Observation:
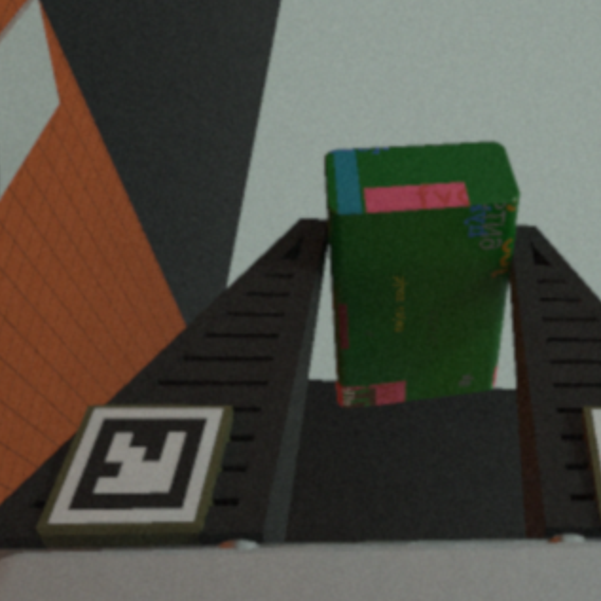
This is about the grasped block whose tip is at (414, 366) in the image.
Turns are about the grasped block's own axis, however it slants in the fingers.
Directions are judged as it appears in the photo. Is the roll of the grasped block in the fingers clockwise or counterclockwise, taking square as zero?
counterclockwise
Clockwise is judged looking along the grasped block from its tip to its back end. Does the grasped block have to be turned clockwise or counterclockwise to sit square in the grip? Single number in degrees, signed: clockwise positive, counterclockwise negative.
-8.7
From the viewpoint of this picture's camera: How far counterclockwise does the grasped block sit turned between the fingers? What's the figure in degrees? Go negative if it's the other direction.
8.7
